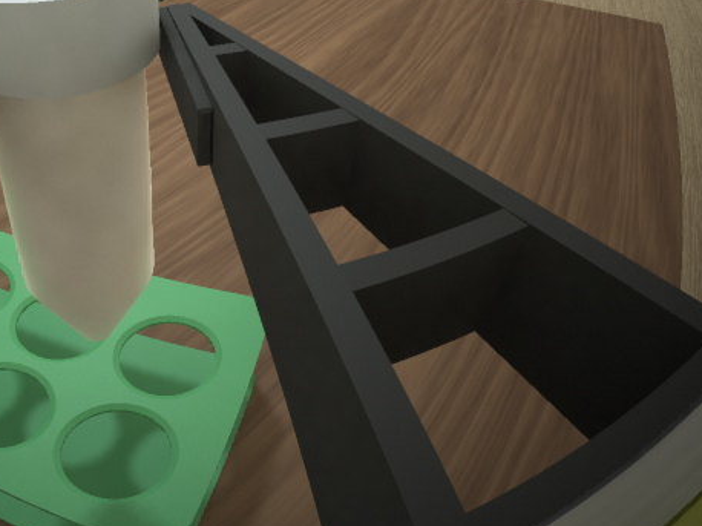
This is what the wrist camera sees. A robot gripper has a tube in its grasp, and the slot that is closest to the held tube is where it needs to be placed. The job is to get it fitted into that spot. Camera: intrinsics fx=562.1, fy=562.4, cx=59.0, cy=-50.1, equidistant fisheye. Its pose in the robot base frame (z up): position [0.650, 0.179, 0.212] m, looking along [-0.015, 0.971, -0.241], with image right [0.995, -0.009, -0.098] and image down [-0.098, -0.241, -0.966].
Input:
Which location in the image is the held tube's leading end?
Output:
[97, 330]
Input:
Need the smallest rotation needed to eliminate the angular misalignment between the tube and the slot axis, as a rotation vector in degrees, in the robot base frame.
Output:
[-1, 1, 0]
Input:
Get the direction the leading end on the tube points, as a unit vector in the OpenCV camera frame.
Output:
[0.12, 0.96, 0.26]
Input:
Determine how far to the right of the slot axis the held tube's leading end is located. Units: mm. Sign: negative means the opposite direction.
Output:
-1.9
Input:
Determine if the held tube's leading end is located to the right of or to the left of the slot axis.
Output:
Left
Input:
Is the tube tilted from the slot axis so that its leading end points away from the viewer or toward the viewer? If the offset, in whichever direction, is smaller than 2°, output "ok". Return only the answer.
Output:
ok
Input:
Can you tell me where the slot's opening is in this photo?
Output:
[115, 451]
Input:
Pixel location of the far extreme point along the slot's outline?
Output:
[111, 408]
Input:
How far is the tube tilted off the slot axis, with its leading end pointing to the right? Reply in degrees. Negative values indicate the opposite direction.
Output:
1
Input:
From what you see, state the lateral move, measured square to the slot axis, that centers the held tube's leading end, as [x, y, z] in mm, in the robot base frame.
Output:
[2.0, -13.8, 0.0]
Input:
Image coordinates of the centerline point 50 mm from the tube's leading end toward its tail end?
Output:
[77, 184]
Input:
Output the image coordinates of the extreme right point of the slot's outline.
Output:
[171, 444]
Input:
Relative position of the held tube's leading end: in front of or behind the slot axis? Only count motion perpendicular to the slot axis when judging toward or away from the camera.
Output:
Behind
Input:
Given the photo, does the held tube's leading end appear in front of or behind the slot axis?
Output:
Behind
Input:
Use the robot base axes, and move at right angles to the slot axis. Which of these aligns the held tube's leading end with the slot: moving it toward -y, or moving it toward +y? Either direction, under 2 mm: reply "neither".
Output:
-y
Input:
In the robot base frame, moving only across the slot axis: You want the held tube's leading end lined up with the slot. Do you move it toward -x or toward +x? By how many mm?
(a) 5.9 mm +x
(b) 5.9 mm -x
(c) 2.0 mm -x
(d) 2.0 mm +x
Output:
d
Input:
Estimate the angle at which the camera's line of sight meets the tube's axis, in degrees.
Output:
36°
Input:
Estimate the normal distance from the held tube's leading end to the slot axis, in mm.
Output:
13.9 mm
